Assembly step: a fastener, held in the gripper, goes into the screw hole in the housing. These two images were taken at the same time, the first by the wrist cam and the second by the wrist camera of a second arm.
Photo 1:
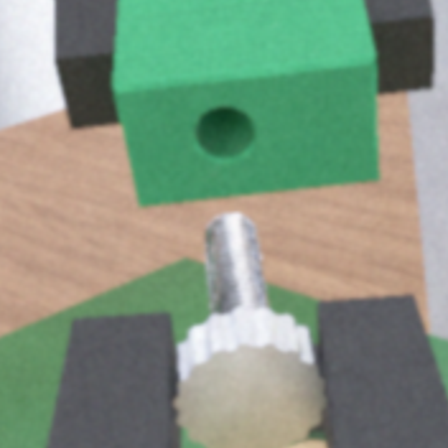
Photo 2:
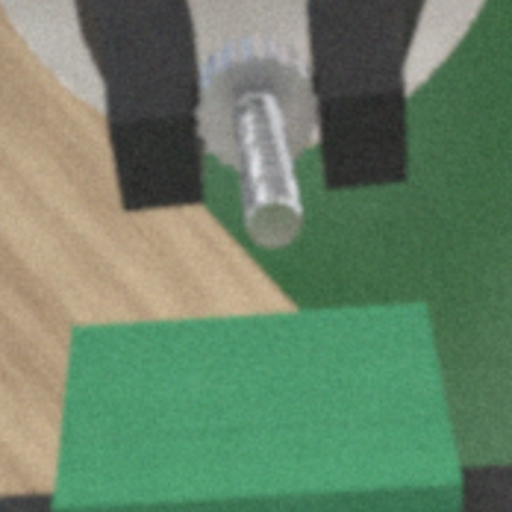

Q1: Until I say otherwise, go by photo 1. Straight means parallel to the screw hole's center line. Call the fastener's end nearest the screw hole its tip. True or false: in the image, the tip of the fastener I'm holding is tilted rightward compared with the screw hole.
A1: False

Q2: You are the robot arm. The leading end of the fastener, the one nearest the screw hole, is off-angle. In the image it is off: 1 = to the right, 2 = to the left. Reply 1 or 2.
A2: 2

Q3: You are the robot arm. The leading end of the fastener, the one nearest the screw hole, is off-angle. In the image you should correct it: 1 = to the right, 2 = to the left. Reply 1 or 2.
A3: 1

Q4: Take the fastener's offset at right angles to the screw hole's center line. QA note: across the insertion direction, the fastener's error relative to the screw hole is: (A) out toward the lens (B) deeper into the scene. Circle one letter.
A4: A

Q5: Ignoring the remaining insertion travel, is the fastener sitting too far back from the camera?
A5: No.

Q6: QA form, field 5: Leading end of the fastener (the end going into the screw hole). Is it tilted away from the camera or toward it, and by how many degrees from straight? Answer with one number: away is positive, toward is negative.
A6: 2°

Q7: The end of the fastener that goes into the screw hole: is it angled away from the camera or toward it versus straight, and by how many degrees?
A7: Away from the camera, 2°

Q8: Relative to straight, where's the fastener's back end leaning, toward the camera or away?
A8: It's leaning toward the camera.
